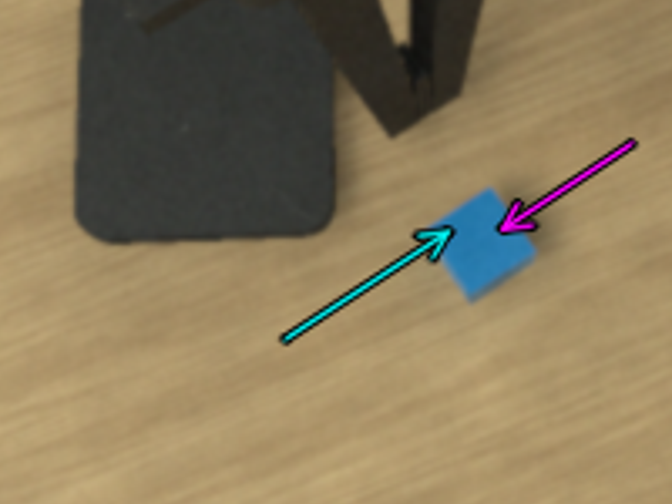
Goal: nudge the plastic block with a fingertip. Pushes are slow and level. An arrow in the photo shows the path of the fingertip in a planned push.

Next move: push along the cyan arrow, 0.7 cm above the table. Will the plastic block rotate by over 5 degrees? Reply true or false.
true

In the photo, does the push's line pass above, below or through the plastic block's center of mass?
Above it

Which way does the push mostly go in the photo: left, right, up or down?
right
